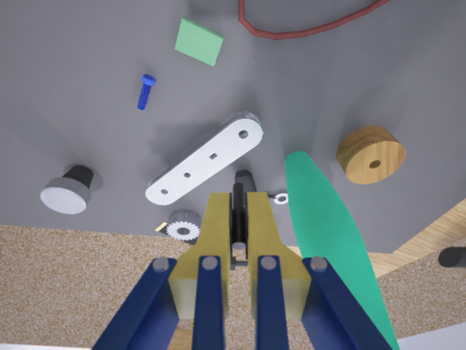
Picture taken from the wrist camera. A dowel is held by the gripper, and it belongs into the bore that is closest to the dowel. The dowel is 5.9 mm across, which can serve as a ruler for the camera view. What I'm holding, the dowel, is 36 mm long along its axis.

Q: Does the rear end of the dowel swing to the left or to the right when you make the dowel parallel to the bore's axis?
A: Right
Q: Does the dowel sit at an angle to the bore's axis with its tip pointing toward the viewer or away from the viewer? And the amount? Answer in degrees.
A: 2° away
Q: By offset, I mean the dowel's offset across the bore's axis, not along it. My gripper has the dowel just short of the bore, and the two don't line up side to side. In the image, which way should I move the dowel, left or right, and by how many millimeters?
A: Right, 7 mm
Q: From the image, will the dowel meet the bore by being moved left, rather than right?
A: No
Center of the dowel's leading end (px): [238, 186]
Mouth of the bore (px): [243, 134]
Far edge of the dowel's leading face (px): [238, 190]
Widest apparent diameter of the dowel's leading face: 11 px
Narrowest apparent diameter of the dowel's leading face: 8 px
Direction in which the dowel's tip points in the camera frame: [0.01, -0.66, 0.75]
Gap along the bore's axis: 5.2 cm
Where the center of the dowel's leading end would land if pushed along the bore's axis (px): [234, 134]
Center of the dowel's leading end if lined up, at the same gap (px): [250, 186]
